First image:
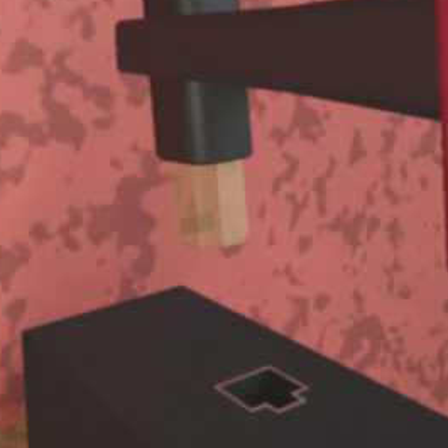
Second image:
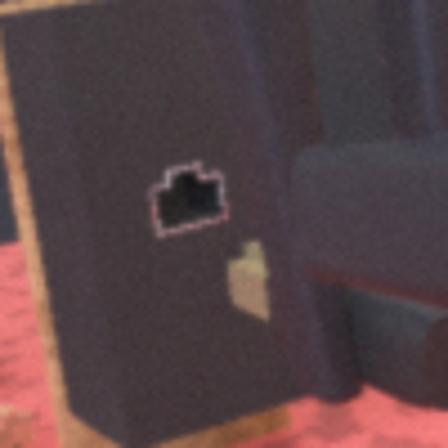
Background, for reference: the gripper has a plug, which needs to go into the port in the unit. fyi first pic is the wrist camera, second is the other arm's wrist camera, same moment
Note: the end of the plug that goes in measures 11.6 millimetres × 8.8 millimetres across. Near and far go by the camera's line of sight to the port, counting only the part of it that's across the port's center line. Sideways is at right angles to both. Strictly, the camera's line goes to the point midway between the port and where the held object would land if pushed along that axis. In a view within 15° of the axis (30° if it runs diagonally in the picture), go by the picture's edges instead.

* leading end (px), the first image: [211, 239]

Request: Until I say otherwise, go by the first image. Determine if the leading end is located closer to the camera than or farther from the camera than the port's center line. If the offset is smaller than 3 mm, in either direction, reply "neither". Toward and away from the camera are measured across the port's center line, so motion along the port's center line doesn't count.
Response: farther

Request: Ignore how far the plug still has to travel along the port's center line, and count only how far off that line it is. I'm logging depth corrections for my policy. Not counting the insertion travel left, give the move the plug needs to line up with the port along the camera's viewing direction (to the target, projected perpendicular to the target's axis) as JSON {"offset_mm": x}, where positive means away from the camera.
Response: {"offset_mm": -6.3}
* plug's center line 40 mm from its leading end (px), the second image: [403, 331]
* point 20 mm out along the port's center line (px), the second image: [241, 214]
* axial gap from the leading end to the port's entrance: 23.2 mm
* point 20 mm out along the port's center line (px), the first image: [255, 272]

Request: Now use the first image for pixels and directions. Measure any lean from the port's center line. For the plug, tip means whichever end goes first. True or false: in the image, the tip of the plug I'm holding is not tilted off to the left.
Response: True
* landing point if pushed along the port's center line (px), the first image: [217, 363]
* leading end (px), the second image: [262, 274]

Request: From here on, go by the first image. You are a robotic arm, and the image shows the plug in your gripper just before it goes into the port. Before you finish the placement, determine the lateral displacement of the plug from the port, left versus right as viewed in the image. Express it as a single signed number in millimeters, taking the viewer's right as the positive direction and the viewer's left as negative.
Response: -7.0 mm
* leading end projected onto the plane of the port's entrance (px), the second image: [200, 256]
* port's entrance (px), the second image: [189, 203]
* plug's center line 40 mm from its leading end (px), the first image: [191, 22]
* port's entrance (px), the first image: [260, 387]
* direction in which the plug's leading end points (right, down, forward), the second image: [-0.46, -0.13, 0.88]

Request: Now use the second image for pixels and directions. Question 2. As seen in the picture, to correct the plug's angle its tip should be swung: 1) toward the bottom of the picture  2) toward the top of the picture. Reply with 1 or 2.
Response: 1

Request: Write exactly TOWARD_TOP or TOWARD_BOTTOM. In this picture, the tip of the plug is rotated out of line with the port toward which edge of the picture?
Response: TOWARD_TOP
